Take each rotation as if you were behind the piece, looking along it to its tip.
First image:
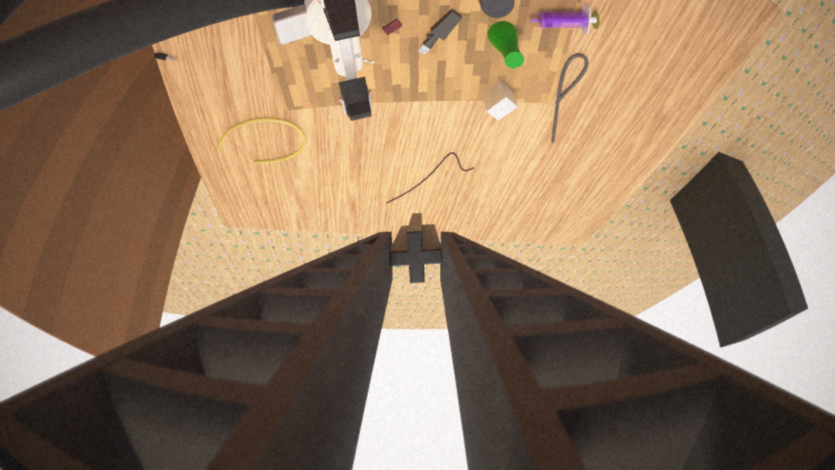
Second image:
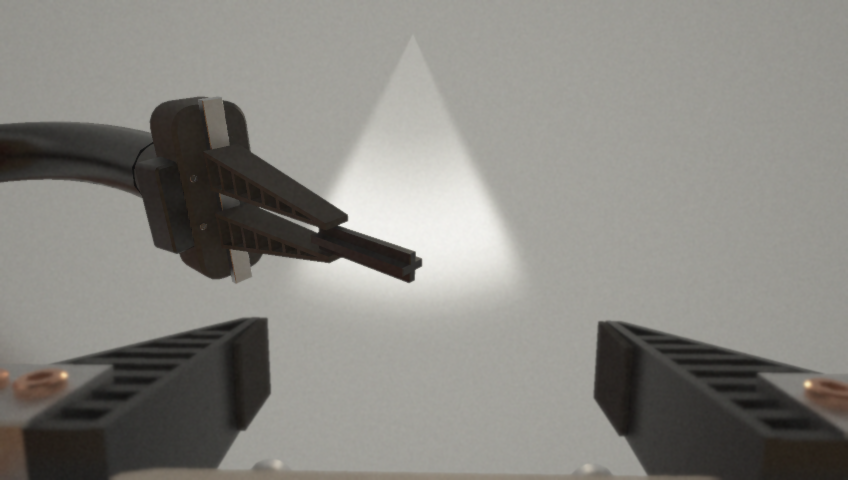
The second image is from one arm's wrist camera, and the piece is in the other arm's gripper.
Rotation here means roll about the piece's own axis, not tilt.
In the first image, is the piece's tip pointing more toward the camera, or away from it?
away
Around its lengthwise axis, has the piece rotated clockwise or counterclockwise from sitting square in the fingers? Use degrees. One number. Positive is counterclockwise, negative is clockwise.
+4
